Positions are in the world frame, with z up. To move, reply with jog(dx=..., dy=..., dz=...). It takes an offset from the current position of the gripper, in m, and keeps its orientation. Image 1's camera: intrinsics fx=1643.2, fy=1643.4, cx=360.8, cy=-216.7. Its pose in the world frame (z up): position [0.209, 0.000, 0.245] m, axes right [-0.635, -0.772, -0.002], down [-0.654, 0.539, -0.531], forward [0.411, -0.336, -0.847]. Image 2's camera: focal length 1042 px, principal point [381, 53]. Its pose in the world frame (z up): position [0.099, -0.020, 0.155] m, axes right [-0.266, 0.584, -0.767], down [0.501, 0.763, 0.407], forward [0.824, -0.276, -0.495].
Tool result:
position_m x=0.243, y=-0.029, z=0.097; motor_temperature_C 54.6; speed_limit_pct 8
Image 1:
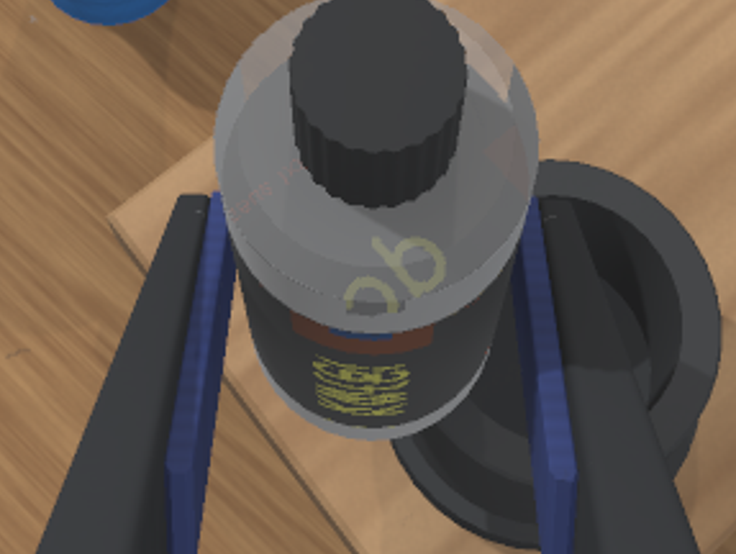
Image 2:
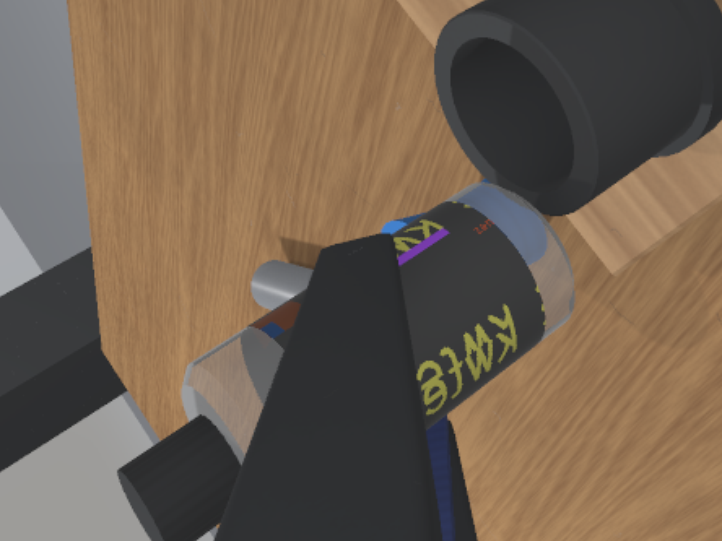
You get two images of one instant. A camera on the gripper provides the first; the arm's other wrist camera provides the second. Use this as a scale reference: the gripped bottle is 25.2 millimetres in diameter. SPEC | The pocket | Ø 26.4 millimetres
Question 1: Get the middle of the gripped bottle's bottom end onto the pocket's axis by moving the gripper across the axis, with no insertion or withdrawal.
jog(dx=-0.012, dy=-0.017, dz=0.000)

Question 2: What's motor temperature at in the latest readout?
54.6 C

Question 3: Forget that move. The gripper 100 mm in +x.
jog(dx=0.100, dy=0.000, dz=0.000)
